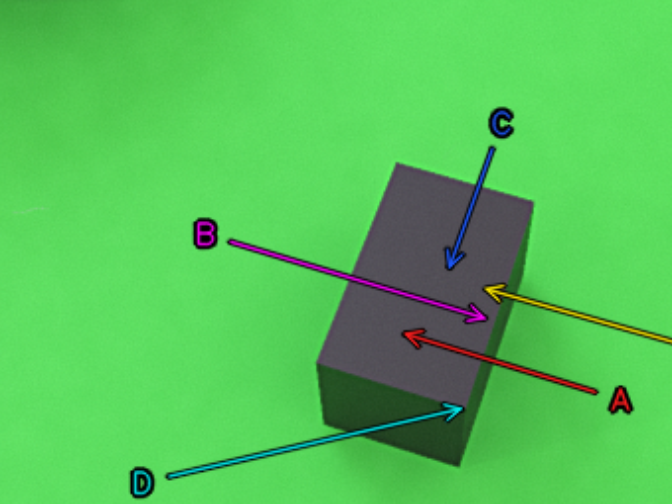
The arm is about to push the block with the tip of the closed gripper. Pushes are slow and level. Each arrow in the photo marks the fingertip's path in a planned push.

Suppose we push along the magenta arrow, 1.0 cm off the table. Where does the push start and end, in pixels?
From [230, 241] to [484, 317]

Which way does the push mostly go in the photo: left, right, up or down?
right

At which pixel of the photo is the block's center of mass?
[427, 314]

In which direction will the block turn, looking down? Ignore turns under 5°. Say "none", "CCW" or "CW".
CW
